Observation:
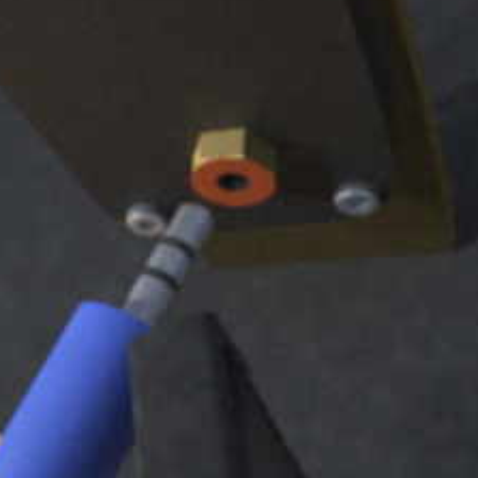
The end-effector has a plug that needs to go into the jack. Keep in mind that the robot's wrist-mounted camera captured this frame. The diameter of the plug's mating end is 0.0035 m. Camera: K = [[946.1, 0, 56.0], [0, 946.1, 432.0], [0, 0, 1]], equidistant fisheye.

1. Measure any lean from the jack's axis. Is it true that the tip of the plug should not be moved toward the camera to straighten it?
Yes
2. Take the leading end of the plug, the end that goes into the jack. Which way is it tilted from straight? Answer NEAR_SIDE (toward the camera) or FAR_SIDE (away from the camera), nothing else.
NEAR_SIDE
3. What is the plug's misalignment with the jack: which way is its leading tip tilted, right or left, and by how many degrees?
Right, 21 degrees
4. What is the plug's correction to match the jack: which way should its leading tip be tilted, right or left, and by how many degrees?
Left, 21 degrees
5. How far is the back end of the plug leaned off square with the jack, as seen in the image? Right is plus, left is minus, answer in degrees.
-21°
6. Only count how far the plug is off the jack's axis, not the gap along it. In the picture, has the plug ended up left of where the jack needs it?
Yes
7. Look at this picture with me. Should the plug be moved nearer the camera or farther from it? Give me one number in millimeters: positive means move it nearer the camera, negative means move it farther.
-11 mm
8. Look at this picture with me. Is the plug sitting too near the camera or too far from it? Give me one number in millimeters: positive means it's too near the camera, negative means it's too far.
+11 mm
